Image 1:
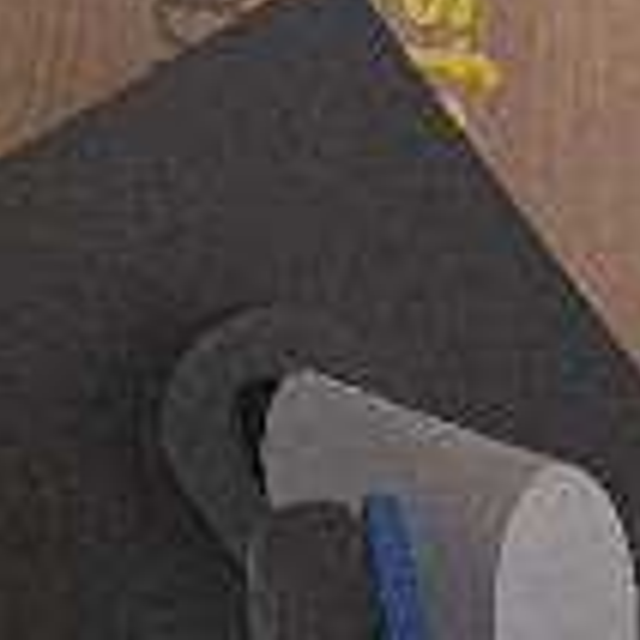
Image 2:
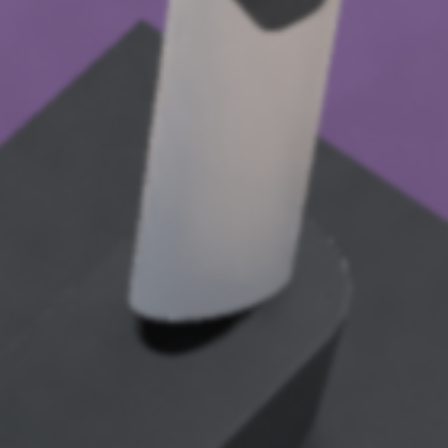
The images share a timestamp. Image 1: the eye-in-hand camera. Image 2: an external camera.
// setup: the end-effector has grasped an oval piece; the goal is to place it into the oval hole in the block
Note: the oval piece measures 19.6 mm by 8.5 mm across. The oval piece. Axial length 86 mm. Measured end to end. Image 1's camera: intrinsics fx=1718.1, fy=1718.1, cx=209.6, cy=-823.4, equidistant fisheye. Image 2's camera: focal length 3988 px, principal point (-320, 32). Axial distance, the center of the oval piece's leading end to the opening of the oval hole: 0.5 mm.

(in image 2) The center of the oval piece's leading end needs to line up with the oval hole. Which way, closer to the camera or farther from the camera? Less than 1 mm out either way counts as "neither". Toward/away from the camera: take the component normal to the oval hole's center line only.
neither

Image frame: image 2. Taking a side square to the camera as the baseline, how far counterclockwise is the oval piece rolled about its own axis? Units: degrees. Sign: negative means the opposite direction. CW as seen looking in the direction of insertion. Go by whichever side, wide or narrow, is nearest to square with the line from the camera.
+29

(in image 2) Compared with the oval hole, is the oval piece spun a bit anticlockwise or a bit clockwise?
clockwise

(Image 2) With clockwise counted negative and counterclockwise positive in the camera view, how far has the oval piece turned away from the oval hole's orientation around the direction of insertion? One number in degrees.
-32°

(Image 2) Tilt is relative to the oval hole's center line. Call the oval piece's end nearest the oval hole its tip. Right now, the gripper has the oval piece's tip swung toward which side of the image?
Right

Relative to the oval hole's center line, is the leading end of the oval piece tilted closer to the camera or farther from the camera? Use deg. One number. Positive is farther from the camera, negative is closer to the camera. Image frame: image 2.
-1

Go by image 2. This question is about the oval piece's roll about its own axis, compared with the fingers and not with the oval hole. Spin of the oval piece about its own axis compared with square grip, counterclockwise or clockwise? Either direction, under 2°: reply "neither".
Counterclockwise
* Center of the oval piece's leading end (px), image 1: (305, 456)
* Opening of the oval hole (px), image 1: (307, 460)
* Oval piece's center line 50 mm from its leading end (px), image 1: (420, 530)
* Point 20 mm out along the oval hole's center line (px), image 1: (356, 478)
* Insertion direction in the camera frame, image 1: [-0.17, 0.60, 0.78]
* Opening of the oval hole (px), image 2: (206, 291)
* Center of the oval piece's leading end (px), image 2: (210, 285)
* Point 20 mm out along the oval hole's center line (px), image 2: (234, 182)
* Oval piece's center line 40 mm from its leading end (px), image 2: (248, 47)
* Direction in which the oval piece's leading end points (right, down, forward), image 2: [0.00, 0.69, 0.73]
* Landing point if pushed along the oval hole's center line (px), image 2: (209, 288)
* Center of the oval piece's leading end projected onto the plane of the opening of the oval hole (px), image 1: (303, 456)

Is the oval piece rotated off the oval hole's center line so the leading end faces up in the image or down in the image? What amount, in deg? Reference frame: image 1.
Up, 2°

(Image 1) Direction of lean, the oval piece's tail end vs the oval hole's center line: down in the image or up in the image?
Down
